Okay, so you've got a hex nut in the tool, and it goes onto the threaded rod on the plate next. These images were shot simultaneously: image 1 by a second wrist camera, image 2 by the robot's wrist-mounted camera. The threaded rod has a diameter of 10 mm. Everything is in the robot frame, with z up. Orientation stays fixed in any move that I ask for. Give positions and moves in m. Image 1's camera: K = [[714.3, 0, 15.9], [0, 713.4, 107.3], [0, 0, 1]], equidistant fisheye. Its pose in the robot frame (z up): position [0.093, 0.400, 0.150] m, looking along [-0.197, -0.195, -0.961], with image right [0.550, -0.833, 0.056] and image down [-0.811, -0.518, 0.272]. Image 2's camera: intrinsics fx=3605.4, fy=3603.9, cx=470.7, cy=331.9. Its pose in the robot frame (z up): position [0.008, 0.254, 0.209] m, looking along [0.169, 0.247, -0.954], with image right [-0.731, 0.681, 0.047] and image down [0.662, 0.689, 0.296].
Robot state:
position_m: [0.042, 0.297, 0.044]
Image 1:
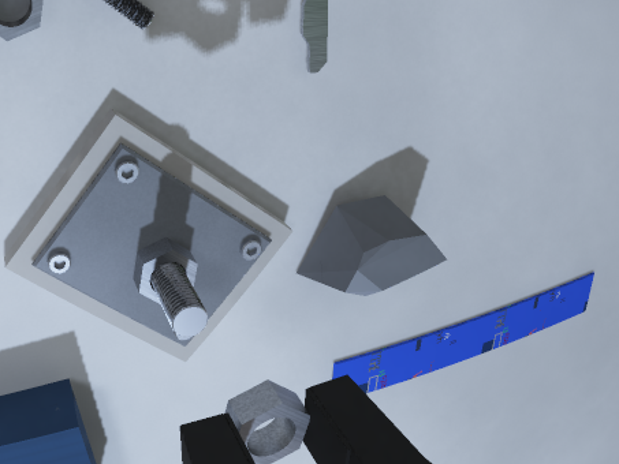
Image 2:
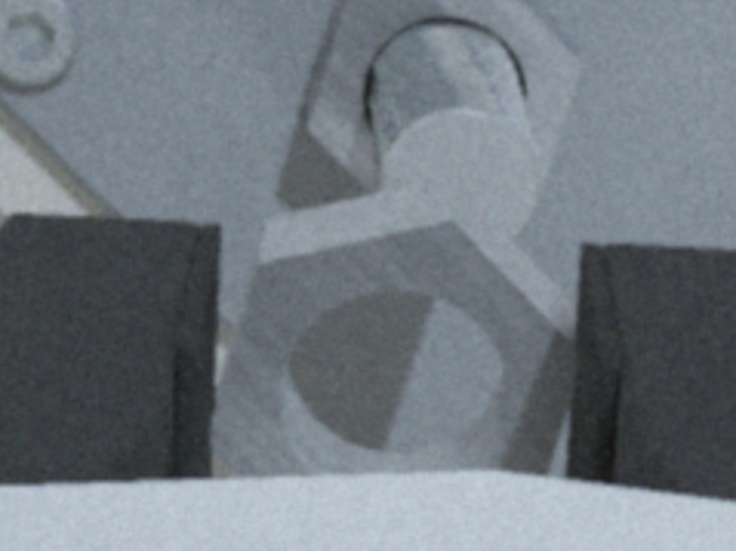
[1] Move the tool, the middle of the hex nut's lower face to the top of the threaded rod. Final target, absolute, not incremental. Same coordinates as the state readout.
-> [0.040, 0.302, 0.007]
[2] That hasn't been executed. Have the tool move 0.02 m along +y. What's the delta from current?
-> [0.000, 0.020, 0.000]
